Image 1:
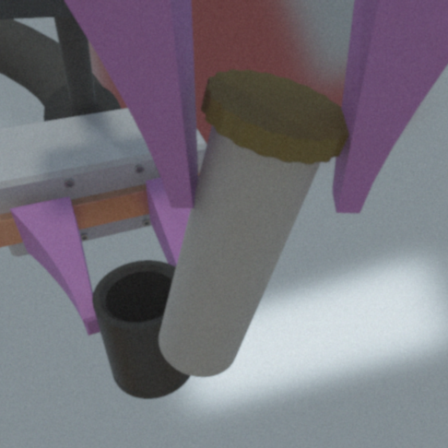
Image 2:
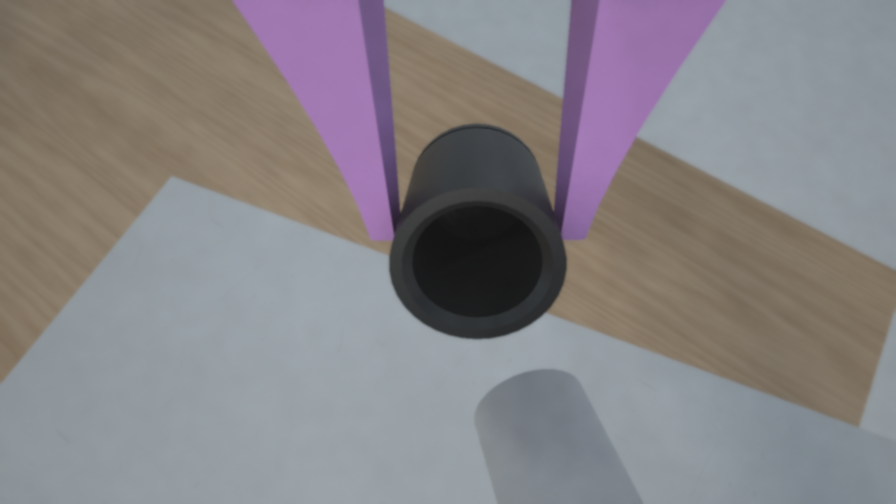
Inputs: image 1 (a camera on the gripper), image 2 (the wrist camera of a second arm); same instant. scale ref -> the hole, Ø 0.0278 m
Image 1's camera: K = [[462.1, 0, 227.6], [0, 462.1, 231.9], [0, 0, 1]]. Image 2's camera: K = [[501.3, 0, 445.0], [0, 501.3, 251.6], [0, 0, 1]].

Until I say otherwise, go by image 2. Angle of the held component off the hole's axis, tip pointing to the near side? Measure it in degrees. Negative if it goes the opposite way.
8
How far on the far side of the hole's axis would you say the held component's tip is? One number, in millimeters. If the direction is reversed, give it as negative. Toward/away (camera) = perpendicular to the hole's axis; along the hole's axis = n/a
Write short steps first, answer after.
Image 2: tip at (527, 404), hole at (476, 270)
Image 1: tip at (198, 343), hole at (141, 291)
Let g be the gap along the axis, d the offset away from image 2's camera, and s the offset to the right in image 2
s ≈ 8.8 mm
In image 2 it looks 32.0 mm out along the axis: 0.53 g + 0.85 d - 0.07 s = 32.0
In image 1 it looks -21.0 mm out along the axis: 0.72 g - 0.68 d + 0.13 s = -21.0
Solving: g = 3.5 mm, d = 36.2 mm
So: 36.2
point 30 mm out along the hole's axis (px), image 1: (129, 230)
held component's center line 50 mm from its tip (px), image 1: (236, 231)
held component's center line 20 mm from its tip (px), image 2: (559, 483)
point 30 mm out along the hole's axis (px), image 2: (478, 370)
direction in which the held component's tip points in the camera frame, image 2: [-0.20, -0.57, 0.80]
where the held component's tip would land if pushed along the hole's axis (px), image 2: (526, 393)
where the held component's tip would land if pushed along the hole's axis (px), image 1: (198, 350)
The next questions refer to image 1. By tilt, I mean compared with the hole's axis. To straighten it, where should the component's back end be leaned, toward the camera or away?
It should be leaned away from the camera.
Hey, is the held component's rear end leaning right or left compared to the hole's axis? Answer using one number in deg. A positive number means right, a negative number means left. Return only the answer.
15
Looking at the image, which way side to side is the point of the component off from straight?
Left
